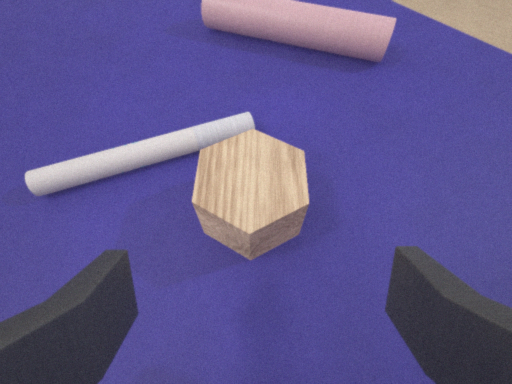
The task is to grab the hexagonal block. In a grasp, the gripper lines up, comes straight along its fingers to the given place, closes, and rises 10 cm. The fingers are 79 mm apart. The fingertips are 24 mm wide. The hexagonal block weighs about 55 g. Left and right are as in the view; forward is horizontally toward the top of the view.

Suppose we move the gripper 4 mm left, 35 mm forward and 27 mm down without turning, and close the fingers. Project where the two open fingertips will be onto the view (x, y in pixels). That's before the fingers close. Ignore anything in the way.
(165, 219) and (337, 217)

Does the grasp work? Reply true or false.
false

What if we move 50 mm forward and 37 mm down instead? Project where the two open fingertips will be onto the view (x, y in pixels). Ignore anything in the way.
(183, 202) and (335, 200)

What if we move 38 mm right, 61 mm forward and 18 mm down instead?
(257, 162) and (420, 160)

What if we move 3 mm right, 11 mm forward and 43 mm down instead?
(182, 281) and (352, 279)

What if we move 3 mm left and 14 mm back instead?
(110, 333) and (390, 330)
